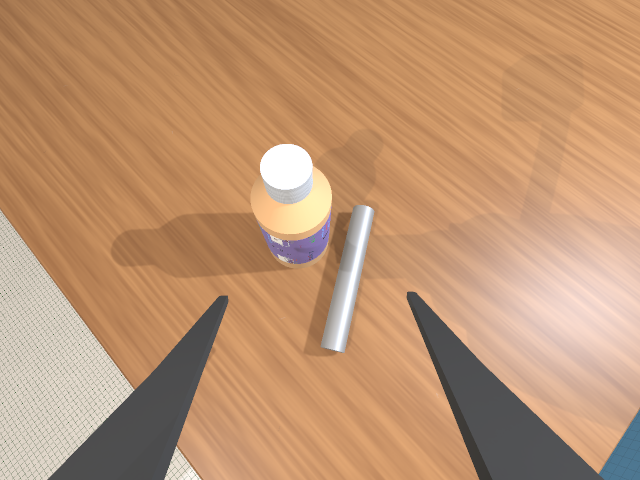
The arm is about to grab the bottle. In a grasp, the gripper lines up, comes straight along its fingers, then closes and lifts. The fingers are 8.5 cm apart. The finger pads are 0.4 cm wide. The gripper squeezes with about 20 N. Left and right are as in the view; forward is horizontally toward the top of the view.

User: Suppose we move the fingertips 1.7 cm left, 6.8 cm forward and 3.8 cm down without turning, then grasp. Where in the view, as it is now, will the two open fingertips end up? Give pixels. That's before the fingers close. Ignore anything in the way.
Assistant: (224, 203) and (356, 200)

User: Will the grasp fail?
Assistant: No.

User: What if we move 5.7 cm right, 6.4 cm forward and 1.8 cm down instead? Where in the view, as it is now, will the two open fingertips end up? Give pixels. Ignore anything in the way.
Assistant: (343, 193) and (487, 191)

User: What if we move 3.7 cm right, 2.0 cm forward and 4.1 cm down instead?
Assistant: (308, 276) and (448, 273)

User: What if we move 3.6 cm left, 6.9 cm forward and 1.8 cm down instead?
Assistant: (184, 186) and (328, 184)

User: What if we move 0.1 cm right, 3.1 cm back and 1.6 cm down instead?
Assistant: (233, 366) and (407, 362)
